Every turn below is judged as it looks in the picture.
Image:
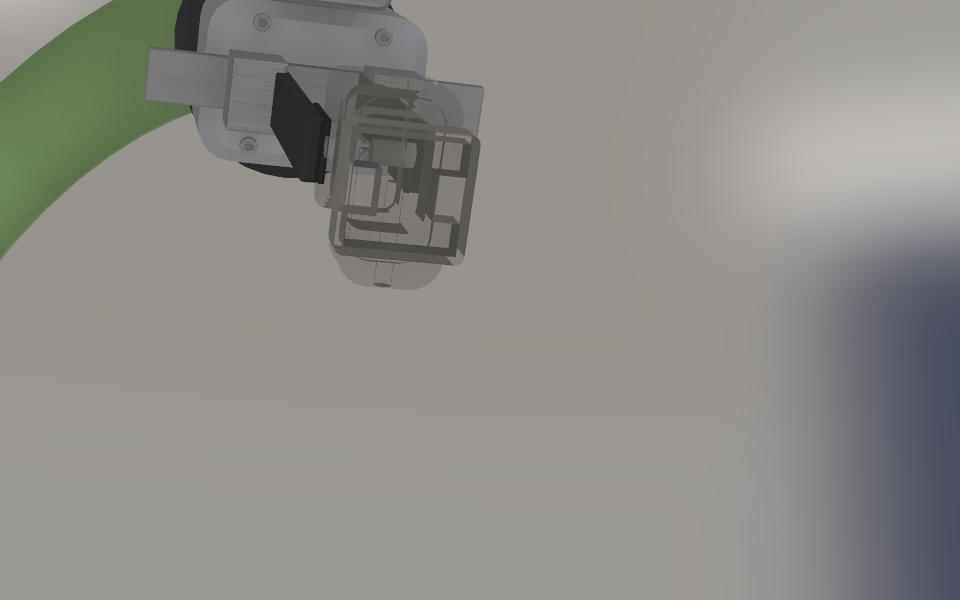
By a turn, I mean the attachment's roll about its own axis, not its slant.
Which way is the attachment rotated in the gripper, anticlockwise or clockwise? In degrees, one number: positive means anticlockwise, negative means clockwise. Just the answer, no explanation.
0
